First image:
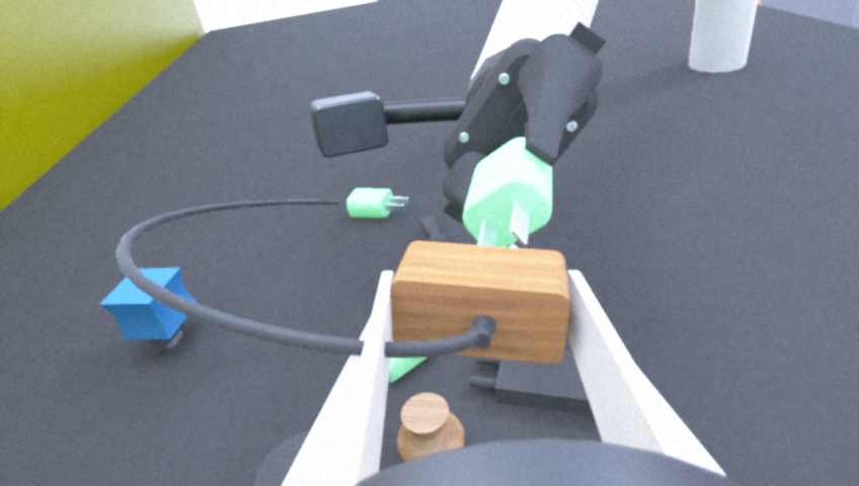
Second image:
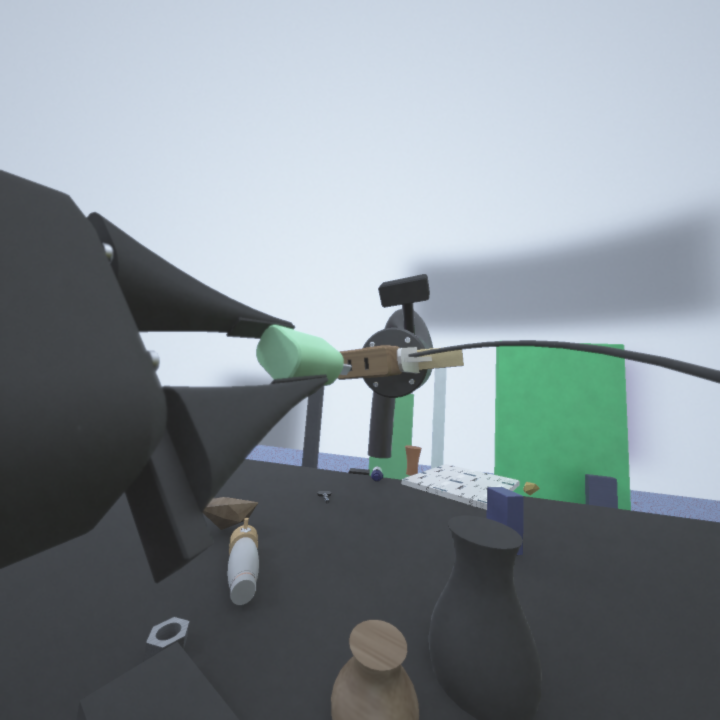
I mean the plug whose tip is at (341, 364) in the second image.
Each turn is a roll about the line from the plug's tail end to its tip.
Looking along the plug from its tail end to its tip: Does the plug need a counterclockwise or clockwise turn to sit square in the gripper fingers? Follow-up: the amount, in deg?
18° clockwise
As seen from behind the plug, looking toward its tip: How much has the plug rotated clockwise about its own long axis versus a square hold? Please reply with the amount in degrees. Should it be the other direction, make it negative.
-18
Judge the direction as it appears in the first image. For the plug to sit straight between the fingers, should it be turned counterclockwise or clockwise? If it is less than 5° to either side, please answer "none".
counterclockwise
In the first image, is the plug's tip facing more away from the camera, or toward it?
toward
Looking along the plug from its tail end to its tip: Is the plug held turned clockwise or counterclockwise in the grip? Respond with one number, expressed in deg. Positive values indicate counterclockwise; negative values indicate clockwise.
+18
